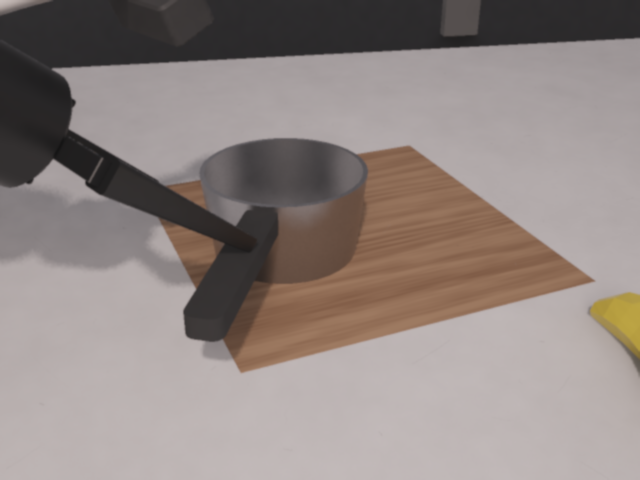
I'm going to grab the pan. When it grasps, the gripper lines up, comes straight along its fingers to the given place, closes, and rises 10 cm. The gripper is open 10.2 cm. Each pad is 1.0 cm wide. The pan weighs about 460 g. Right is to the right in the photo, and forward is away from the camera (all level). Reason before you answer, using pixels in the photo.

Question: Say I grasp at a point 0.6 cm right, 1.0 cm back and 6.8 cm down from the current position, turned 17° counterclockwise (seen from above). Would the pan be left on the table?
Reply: Open fingertips: [155, 290] and [279, 336]
Their height above the table: -0.7 cm
Way in: a finger hits the pan at [192, 317].
Answer: Yes.
